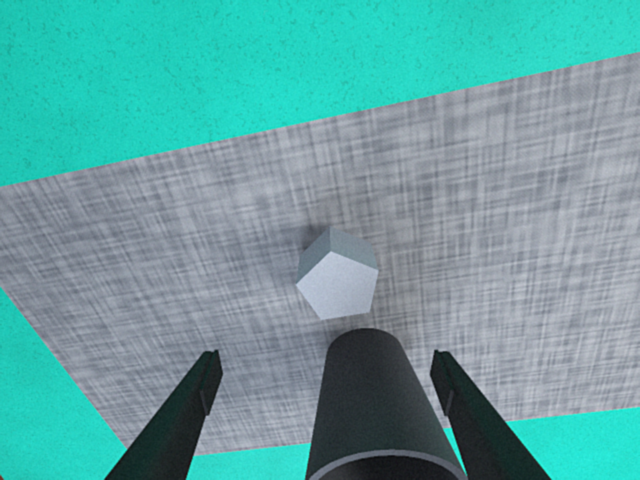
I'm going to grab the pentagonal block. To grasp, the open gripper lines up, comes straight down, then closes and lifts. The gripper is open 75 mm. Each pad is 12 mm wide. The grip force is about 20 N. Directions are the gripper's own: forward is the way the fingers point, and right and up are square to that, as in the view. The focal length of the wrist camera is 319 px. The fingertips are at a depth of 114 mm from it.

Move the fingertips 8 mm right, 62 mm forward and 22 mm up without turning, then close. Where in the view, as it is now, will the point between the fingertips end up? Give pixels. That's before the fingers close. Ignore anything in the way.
[342, 232]

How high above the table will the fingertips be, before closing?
9 mm

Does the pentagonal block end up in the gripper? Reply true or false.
false

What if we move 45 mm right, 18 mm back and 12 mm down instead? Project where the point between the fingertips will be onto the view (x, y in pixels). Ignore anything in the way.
[465, 434]
